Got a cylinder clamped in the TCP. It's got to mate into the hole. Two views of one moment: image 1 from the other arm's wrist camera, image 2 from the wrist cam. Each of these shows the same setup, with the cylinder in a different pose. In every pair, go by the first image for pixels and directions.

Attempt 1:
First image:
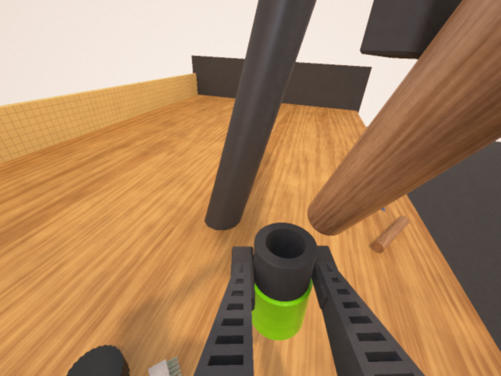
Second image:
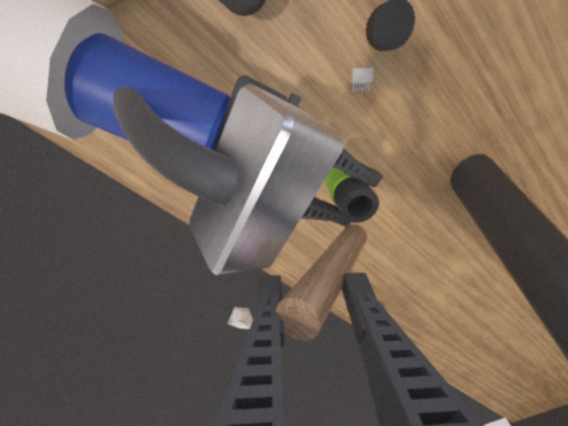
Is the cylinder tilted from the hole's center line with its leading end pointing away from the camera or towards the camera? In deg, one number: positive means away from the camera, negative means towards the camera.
+32
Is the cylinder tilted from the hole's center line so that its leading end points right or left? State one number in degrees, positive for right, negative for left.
-11
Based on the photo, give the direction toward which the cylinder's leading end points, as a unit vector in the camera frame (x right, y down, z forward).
[-0.02, 0.42, 0.91]
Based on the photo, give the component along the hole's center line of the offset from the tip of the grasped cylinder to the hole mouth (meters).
0.0146 m

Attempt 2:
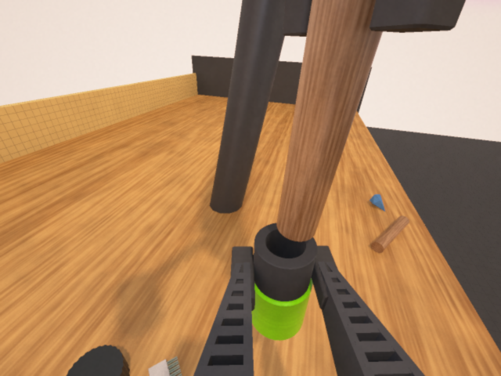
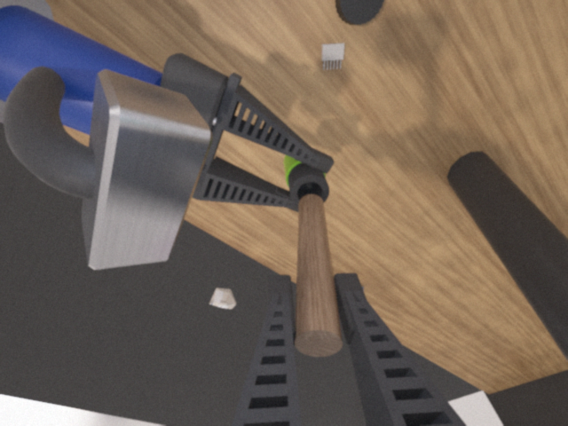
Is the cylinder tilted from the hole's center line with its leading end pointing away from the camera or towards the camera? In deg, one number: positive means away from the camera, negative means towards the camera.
+7
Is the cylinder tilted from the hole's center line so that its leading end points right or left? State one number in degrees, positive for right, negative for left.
-3
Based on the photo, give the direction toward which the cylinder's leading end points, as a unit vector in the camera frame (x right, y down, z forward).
[-0.04, 0.78, 0.63]
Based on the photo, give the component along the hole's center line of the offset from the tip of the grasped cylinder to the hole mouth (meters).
0.0078 m

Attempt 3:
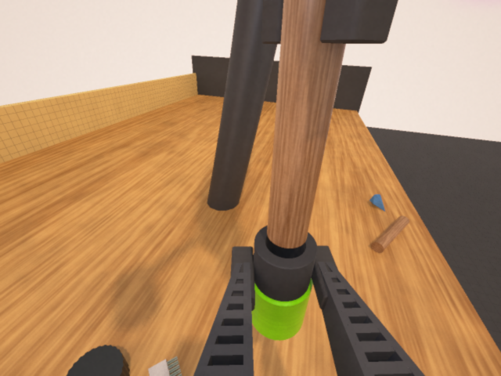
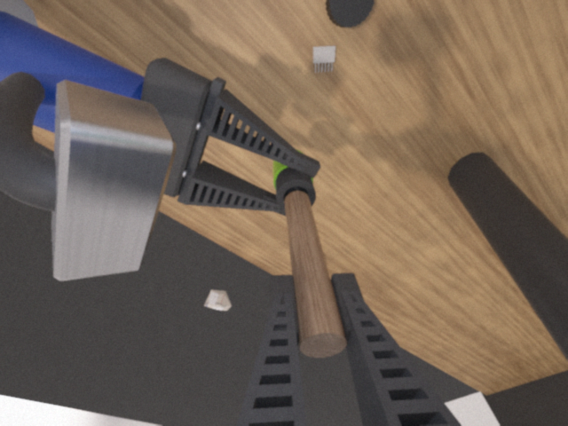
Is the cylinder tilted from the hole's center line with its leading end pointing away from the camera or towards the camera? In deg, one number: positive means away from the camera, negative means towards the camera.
0
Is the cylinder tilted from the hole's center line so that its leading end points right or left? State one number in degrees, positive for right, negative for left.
0
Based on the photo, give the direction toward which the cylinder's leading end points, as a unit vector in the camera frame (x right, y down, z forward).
[-0.02, 0.85, 0.53]
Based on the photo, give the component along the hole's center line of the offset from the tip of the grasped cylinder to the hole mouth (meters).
0.0054 m

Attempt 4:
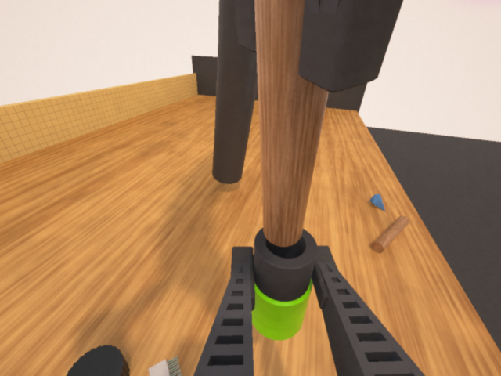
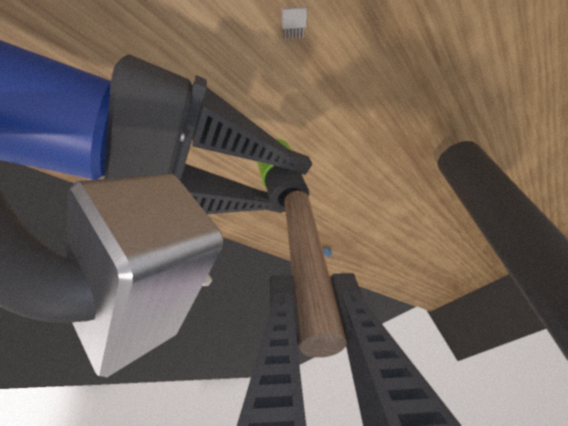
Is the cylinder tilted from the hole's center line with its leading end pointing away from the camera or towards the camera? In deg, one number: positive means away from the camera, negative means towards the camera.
+15
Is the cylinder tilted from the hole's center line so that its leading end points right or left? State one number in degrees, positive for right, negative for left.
+1
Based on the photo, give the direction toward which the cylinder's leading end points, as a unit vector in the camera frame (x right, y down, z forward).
[0.06, 0.69, 0.72]
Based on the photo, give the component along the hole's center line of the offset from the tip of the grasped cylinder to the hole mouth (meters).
0.0047 m
